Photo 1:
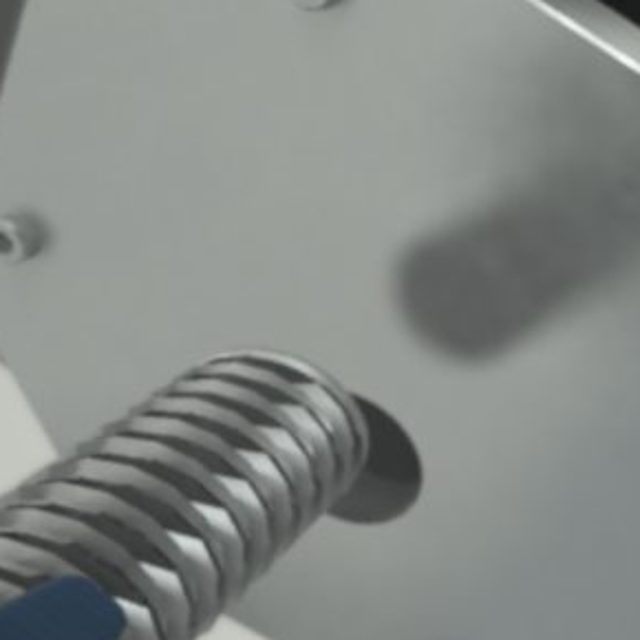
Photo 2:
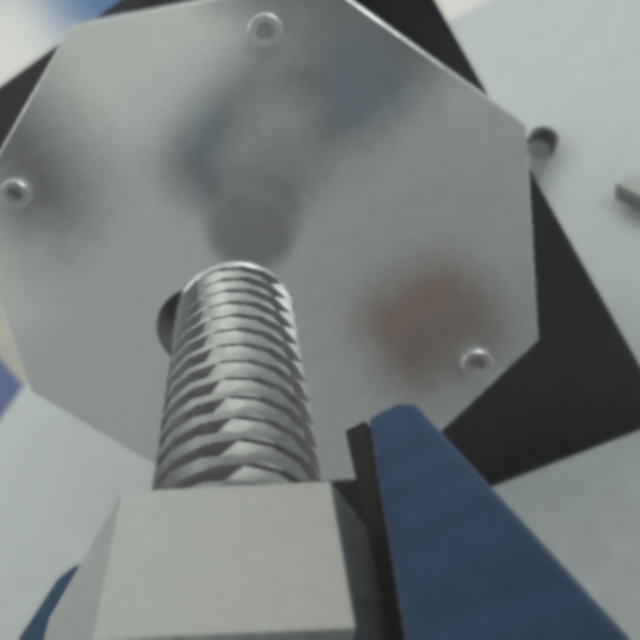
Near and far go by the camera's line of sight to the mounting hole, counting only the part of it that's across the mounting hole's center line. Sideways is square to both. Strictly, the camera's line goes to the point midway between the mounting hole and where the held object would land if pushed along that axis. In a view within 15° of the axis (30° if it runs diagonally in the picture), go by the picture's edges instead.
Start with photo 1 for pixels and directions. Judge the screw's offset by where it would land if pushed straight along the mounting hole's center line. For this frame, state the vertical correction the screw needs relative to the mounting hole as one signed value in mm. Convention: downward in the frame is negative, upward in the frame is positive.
-6 mm

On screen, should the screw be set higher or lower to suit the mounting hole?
lower

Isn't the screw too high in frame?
Yes

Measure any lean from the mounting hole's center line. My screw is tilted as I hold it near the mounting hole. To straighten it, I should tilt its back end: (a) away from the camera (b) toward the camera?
a

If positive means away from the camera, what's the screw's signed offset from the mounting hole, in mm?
-12 mm

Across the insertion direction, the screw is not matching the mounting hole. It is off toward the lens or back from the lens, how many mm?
Toward the lens, 12 mm.

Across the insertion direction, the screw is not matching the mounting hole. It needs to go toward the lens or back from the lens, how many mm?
Back from the lens, 12 mm.

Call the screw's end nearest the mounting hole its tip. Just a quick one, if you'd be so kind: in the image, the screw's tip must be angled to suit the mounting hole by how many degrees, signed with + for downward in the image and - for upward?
+4°
